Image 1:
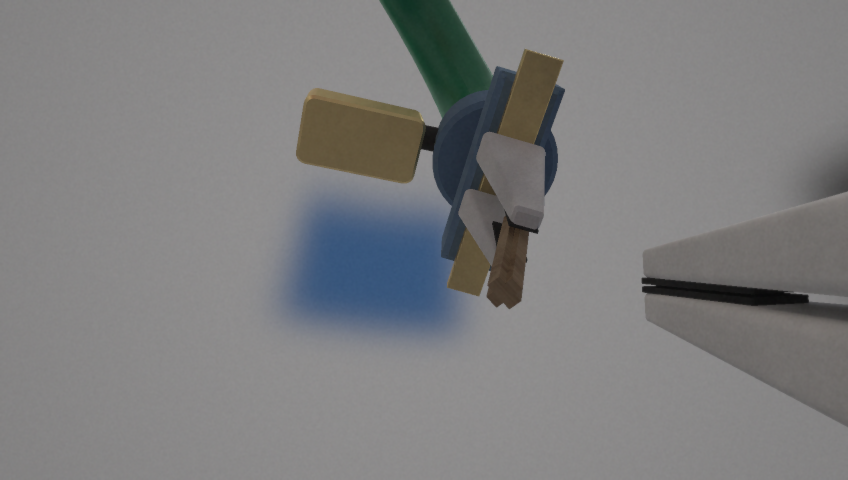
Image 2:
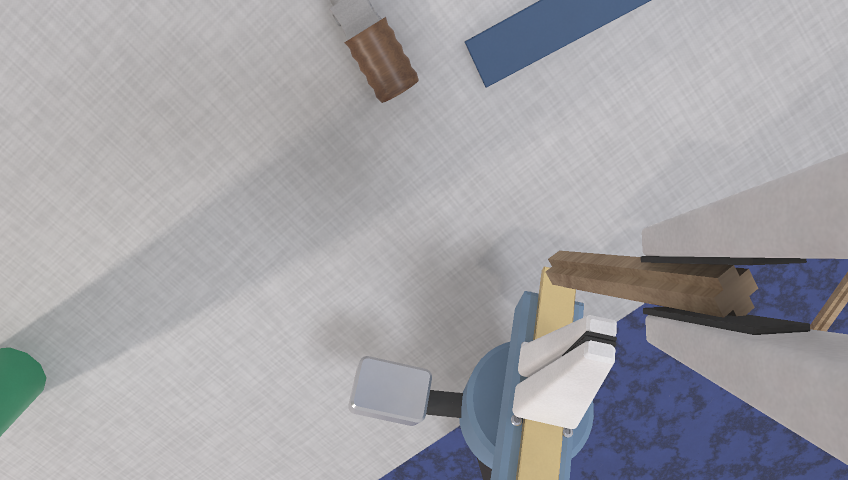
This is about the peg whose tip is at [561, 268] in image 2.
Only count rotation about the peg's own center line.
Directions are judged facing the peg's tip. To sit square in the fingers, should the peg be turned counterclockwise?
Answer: yes
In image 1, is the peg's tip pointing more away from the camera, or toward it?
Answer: toward
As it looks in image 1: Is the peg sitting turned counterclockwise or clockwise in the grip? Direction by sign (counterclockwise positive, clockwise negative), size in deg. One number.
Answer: -31
